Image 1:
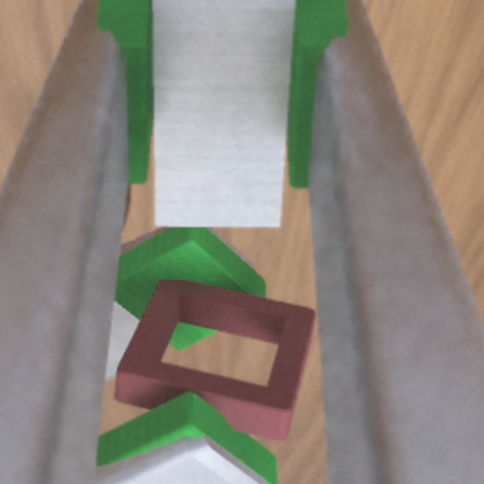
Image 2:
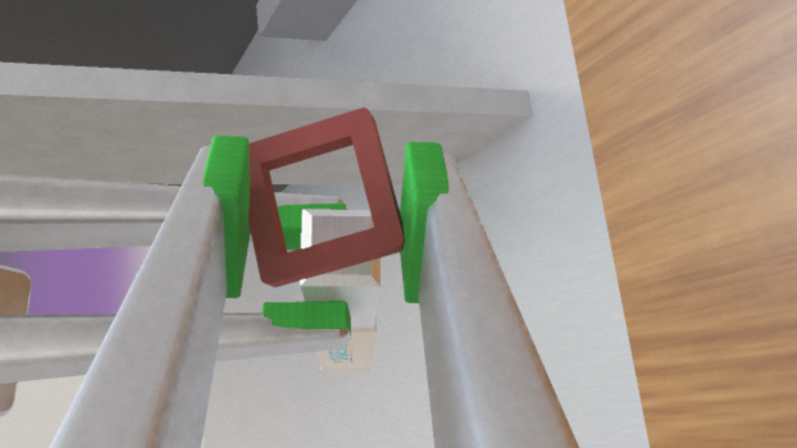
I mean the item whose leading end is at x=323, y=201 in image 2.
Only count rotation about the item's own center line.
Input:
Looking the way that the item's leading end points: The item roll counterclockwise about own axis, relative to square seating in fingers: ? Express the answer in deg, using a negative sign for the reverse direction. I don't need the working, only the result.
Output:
+15
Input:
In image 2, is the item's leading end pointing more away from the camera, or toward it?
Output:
away
